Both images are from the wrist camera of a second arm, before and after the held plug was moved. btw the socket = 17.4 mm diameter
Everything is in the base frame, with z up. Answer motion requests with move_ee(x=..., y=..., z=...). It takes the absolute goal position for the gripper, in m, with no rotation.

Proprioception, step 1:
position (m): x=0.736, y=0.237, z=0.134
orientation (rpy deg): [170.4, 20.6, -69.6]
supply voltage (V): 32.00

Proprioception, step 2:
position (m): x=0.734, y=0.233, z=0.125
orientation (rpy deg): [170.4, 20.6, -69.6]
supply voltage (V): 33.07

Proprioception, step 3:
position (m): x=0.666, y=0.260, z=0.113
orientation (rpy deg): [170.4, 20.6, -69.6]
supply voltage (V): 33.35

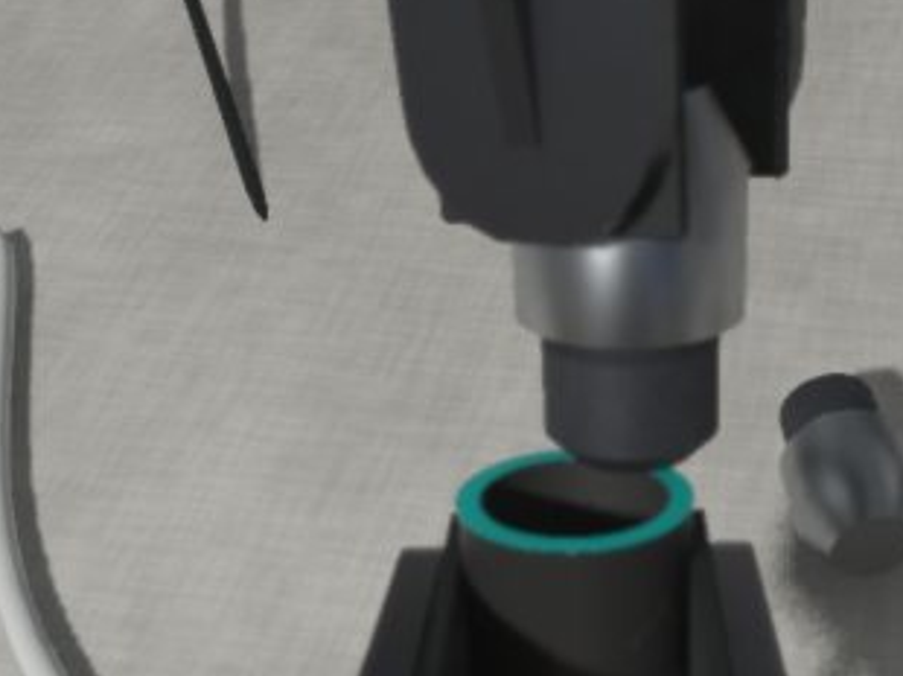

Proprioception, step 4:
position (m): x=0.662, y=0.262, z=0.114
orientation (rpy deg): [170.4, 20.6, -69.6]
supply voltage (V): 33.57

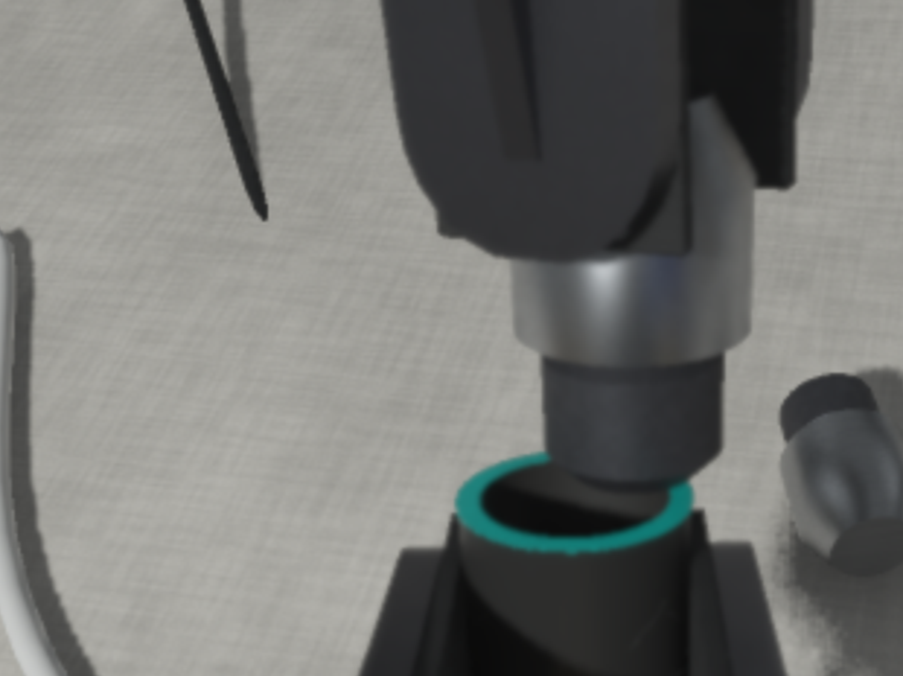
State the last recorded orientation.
[170.4, 20.6, -69.6]

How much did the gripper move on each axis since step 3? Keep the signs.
x=-0.004, y=0.002, z=0.001
